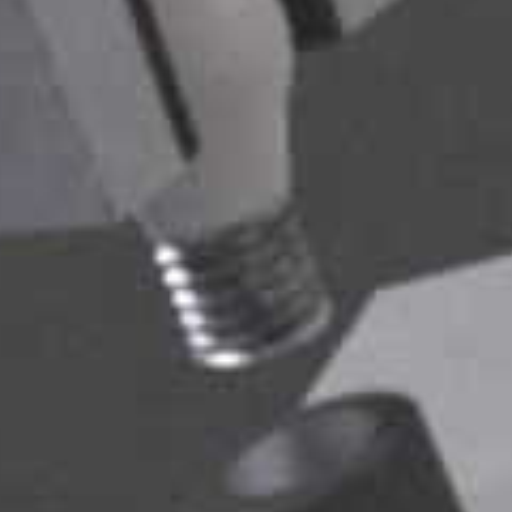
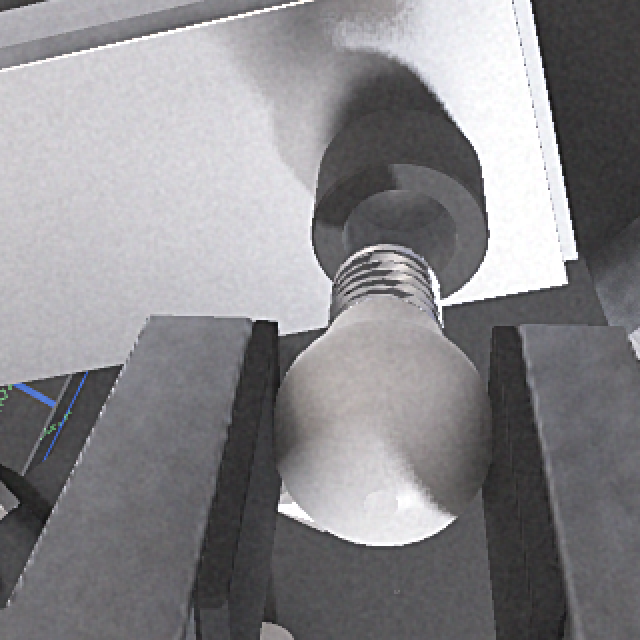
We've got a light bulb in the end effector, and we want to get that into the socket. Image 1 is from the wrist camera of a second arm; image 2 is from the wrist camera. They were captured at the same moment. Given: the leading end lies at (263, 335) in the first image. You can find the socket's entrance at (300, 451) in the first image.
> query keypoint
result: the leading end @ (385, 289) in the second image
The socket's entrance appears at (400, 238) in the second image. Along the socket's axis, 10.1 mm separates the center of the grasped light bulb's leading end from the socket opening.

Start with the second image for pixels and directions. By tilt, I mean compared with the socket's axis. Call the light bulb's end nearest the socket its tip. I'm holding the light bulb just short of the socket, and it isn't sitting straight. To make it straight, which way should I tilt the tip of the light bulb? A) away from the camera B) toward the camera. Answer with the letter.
B
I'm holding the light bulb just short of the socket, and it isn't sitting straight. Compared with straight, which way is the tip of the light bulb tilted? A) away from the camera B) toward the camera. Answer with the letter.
A
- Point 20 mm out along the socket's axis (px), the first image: (205, 236)
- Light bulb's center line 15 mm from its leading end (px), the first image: (204, 169)
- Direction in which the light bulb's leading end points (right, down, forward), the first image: [0.30, 0.89, 0.34]
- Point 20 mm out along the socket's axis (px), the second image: (399, 346)
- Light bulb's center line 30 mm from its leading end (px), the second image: (381, 467)
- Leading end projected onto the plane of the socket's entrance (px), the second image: (387, 238)
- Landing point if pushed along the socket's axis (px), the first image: (310, 442)
